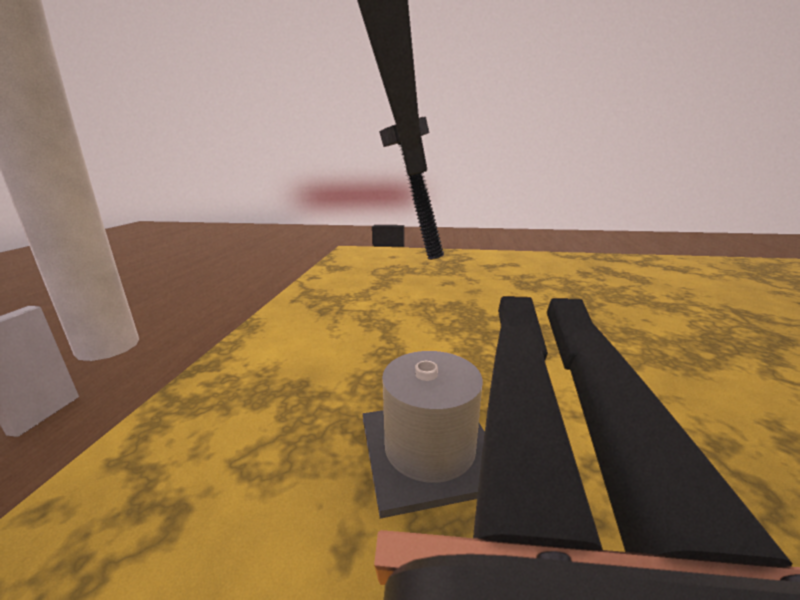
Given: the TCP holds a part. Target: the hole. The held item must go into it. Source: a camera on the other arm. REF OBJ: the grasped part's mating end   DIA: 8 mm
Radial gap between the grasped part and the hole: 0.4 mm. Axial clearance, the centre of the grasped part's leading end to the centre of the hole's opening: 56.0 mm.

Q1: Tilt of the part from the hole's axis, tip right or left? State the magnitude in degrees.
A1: 15 deg right
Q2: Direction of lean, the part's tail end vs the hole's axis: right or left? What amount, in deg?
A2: 15 deg left
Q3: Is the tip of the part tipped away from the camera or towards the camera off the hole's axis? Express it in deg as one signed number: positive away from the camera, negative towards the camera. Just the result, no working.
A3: 0
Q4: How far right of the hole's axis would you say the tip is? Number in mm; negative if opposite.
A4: 3
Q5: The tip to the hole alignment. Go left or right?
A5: Left
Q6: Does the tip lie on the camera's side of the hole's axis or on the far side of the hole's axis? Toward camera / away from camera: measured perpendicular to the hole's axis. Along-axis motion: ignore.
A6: Far side
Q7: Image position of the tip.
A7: x=435, y=256
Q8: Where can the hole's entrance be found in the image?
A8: x=426, y=366
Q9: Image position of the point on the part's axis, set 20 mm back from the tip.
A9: x=424, y=212
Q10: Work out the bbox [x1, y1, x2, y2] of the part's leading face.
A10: [427, 253, 444, 260]
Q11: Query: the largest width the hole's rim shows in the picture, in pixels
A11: 18
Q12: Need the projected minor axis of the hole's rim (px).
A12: 10
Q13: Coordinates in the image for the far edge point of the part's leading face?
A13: x=435, y=254
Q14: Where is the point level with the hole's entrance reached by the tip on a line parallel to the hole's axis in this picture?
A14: x=432, y=364
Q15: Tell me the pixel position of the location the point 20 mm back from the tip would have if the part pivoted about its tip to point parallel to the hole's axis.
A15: x=437, y=211
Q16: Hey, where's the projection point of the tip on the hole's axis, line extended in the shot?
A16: x=429, y=257
